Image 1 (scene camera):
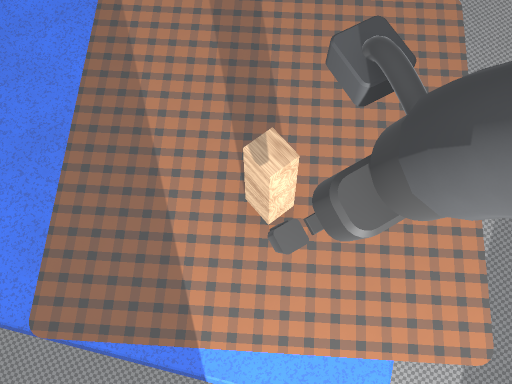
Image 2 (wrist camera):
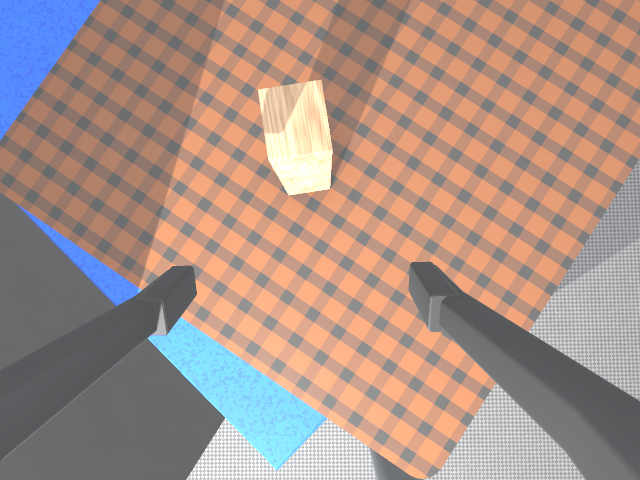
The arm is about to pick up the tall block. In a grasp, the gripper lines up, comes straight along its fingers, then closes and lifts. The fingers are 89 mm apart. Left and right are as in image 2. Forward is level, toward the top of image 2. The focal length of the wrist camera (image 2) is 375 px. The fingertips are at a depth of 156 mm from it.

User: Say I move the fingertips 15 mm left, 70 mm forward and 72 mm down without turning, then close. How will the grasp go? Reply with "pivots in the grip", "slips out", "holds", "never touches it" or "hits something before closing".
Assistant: holds

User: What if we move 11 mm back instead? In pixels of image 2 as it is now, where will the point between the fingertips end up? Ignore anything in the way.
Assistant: (301, 304)

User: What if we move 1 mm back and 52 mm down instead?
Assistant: (307, 276)

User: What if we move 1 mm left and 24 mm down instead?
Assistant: (303, 276)

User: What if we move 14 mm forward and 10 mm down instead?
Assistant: (303, 245)
